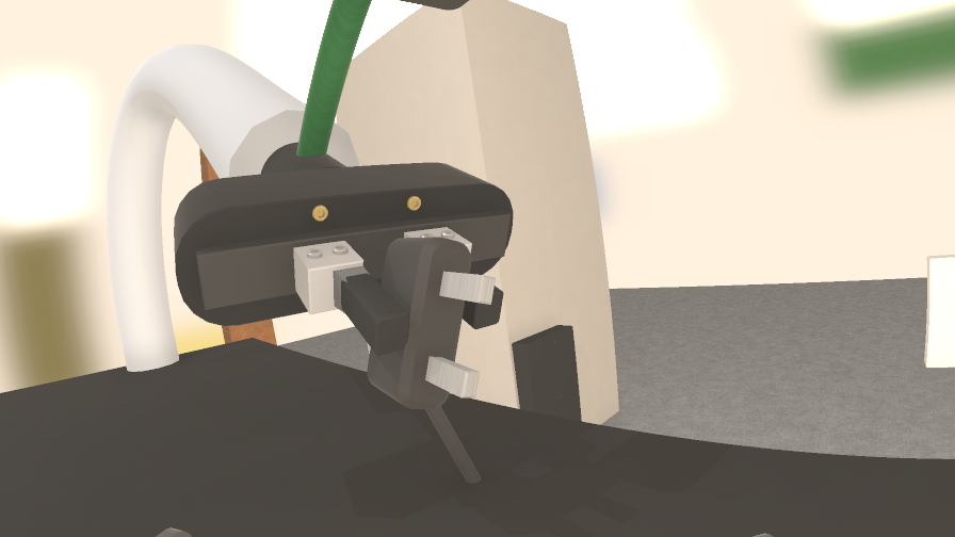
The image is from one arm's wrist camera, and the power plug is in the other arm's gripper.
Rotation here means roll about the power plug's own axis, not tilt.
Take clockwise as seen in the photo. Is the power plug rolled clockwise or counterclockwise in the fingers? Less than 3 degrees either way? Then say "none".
Clockwise
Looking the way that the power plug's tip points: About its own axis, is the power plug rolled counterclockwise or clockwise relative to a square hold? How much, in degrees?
19 degrees counterclockwise
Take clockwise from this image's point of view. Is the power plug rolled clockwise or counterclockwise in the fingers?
Clockwise
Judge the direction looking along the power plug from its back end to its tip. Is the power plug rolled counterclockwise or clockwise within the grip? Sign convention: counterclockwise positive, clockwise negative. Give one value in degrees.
19
